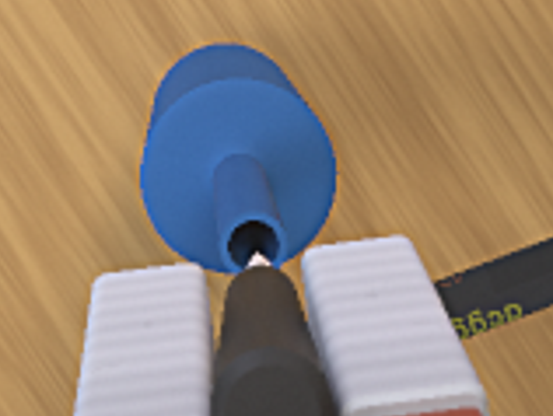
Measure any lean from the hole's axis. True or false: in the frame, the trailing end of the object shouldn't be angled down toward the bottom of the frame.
False

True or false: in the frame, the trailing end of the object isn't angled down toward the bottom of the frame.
True

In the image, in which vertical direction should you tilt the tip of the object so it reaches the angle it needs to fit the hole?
Up

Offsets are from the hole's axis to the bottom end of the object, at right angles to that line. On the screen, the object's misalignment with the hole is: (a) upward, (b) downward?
(b) downward

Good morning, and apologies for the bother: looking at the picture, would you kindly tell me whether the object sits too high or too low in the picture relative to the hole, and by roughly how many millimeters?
Too low, by 1.4 mm

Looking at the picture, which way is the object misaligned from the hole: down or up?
Down

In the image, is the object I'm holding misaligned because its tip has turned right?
Yes

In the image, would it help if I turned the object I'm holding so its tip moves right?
No

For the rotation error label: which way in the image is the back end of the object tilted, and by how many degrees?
Left, 3°
